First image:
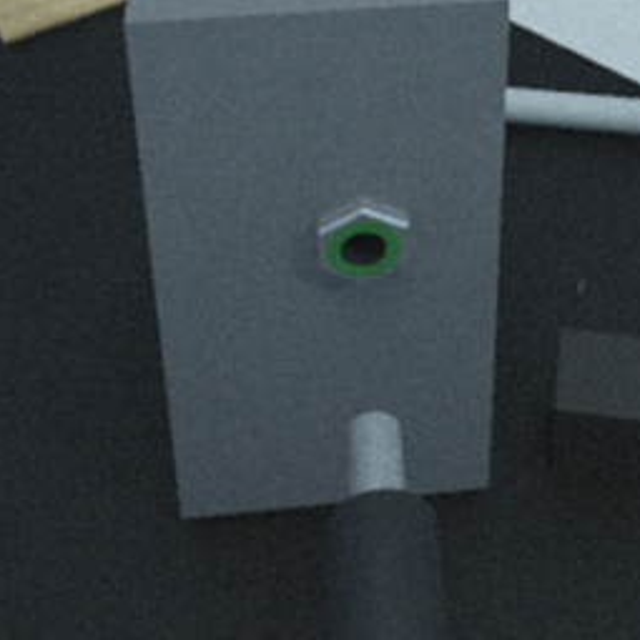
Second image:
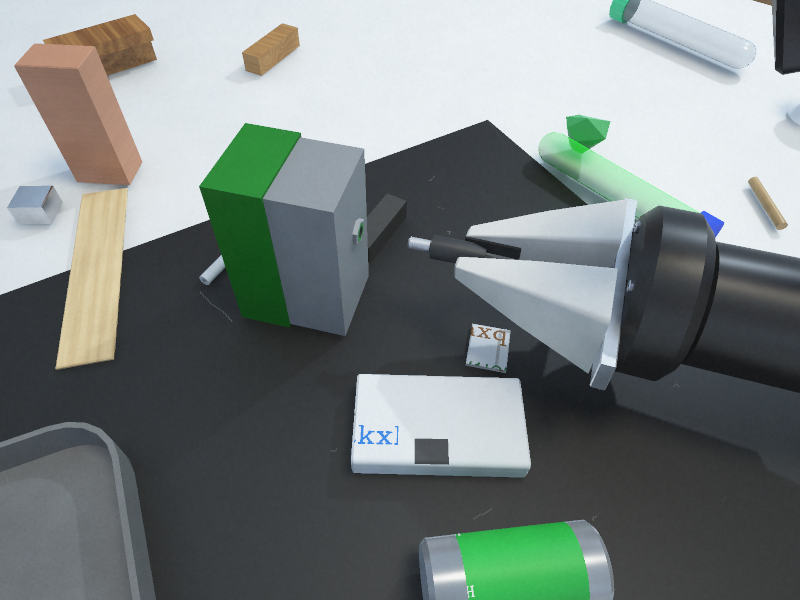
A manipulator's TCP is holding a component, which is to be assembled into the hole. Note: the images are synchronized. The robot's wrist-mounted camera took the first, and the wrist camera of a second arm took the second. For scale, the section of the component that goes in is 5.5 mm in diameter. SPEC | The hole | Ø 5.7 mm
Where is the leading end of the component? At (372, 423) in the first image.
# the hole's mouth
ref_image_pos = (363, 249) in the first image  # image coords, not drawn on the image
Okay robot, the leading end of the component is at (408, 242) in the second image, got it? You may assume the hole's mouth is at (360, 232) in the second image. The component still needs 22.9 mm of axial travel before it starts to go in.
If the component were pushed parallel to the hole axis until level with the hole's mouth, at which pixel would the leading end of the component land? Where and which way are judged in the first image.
(359, 249)
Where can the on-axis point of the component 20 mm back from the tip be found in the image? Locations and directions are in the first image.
(386, 622)
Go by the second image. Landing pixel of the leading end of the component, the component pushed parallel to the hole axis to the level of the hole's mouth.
(360, 232)
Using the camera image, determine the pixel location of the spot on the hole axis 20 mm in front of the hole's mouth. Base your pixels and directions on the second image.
(402, 240)
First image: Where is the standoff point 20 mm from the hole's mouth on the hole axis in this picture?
(375, 397)
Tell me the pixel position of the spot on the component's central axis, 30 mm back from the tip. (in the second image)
(473, 254)
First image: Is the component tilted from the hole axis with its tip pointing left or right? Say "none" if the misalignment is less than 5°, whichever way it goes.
none
